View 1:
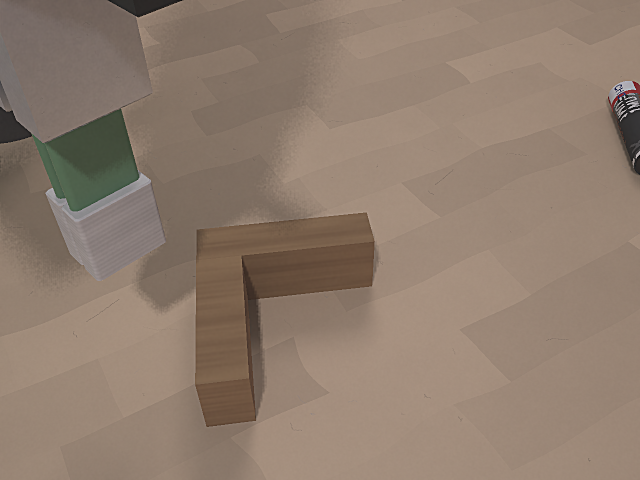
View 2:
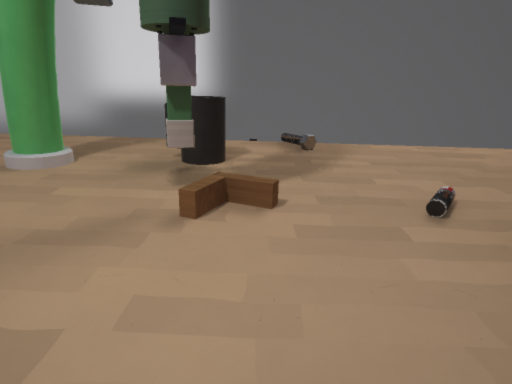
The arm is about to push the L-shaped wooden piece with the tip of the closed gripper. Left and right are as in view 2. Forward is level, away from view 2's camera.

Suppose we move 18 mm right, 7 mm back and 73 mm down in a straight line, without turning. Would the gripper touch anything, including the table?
Yes
